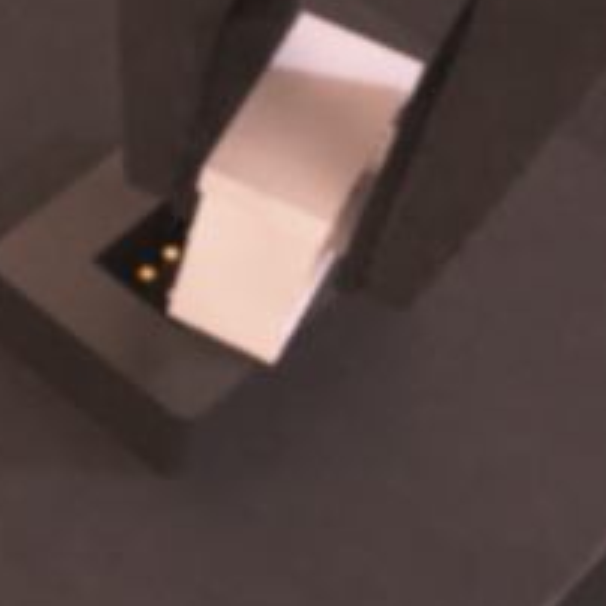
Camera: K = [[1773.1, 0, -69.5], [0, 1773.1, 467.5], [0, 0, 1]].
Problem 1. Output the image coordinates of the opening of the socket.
(200, 240)
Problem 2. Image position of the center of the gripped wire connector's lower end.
(260, 272)
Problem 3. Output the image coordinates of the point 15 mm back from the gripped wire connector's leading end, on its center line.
(314, 120)
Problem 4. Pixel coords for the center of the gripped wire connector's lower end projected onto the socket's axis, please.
(201, 237)
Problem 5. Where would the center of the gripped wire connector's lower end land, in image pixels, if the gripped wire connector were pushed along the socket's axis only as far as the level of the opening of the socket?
(259, 274)
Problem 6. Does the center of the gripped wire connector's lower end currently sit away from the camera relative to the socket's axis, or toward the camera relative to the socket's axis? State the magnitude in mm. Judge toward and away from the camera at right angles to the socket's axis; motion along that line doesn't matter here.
toward, 1.6 mm
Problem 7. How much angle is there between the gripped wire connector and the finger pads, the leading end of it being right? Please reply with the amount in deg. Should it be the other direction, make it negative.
0.0
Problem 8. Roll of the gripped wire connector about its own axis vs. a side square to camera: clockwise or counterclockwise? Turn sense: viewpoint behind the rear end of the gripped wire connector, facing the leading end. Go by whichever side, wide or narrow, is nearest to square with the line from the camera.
clockwise
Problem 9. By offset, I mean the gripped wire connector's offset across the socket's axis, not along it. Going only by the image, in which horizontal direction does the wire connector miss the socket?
Rightward
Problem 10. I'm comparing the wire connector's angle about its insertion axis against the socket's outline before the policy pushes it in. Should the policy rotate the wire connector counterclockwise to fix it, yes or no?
No.
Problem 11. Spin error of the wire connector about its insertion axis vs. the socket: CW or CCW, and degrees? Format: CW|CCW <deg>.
CCW 15.7
